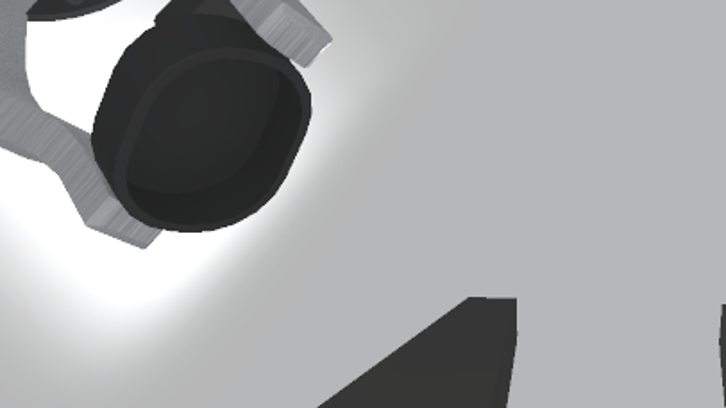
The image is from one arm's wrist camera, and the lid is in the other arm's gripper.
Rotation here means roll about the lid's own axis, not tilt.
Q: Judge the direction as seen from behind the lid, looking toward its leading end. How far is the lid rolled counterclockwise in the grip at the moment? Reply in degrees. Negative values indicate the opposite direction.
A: -19.9
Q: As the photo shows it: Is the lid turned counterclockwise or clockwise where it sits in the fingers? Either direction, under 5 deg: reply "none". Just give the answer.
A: Counterclockwise
